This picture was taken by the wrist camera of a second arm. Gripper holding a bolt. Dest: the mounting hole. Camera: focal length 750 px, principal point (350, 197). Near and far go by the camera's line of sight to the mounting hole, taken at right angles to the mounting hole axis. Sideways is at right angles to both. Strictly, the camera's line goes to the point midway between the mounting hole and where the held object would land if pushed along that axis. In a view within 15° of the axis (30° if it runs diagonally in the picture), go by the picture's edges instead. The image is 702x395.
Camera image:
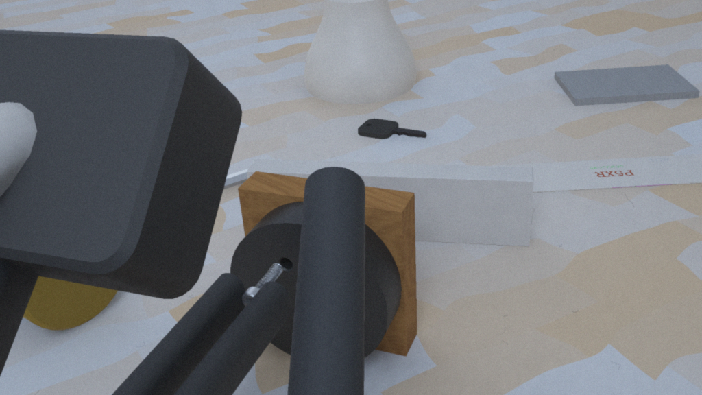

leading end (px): (277, 268)
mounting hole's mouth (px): (285, 264)
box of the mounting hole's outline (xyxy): [279, 258, 291, 270]
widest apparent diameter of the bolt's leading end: 12 px
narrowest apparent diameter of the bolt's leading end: 9 px
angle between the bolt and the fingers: 0.0°
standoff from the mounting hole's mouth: 7.8 mm
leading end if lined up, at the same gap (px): (277, 274)
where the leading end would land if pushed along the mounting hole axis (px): (286, 257)

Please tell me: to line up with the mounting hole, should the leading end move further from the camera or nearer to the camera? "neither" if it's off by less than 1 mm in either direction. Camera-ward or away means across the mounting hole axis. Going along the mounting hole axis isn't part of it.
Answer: further

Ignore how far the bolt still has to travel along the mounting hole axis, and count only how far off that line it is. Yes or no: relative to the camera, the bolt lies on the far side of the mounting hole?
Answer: No
